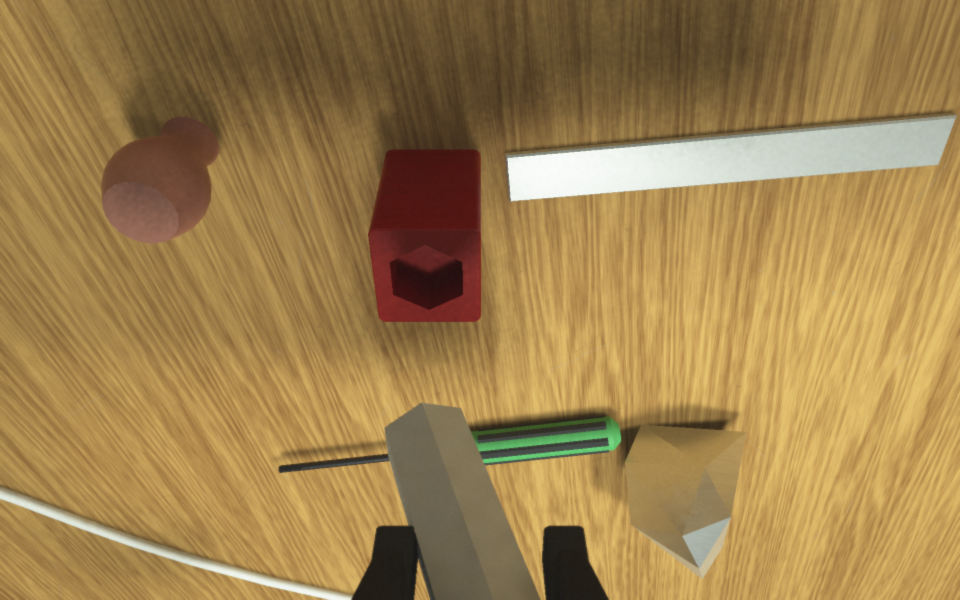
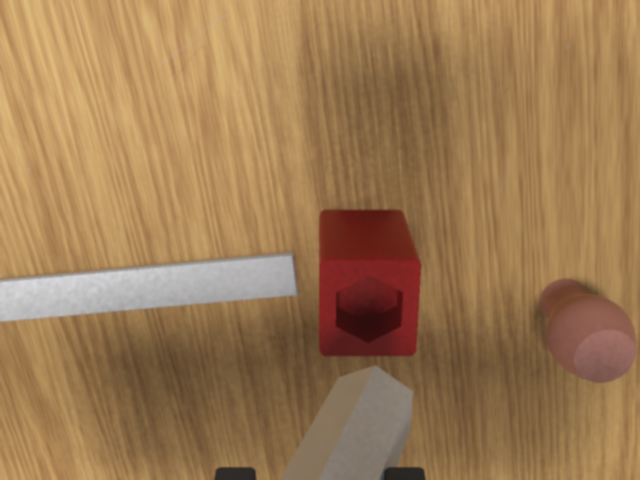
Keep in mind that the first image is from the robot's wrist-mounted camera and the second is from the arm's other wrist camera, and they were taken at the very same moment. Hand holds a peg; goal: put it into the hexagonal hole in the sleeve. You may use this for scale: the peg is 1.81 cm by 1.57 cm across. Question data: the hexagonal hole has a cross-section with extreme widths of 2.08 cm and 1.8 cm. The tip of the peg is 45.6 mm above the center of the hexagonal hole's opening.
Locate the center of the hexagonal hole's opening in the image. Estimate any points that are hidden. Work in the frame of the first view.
x=427, y=278
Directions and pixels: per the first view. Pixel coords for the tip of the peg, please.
x=422, y=427
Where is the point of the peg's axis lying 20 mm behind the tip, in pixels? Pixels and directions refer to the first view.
x=451, y=510
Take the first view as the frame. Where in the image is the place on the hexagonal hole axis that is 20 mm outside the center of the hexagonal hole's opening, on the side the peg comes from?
x=421, y=332
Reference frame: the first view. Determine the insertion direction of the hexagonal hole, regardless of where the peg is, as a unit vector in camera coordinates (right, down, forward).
[0.00, -0.64, 0.76]
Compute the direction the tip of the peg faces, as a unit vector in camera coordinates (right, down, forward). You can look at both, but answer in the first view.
[-0.32, -0.61, 0.72]
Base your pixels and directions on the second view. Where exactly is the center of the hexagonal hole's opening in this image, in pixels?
x=369, y=309
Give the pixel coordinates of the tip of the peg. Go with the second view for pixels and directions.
x=375, y=399
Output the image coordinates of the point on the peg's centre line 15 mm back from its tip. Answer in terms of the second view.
x=355, y=443
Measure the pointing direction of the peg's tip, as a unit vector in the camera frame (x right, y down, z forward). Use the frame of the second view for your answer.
[0.32, -0.34, 0.88]
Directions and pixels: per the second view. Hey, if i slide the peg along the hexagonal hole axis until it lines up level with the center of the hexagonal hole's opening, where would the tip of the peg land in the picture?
x=363, y=301
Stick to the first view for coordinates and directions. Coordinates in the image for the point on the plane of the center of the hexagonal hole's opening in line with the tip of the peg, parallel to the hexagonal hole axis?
x=434, y=286
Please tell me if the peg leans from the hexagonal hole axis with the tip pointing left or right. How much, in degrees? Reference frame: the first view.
19° left
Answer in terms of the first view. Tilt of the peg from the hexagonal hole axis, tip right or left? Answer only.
left
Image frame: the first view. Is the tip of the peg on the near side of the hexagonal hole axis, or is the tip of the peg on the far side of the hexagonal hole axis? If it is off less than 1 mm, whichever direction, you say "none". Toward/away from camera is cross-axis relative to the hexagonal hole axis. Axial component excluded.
far side
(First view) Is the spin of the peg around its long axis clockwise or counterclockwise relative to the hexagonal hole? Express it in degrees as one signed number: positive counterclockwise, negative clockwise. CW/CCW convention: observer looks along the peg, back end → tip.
0
